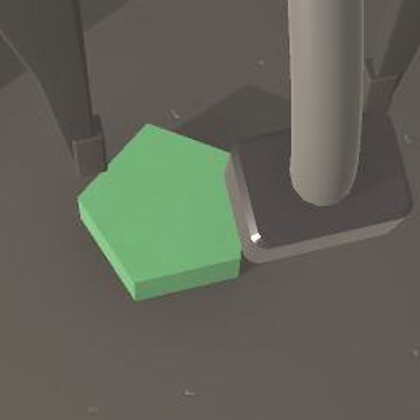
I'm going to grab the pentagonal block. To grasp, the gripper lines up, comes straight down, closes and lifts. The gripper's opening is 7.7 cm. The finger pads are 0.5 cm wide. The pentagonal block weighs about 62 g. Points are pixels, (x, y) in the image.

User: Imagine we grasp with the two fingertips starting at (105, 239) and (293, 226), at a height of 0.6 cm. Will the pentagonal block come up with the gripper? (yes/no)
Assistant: no
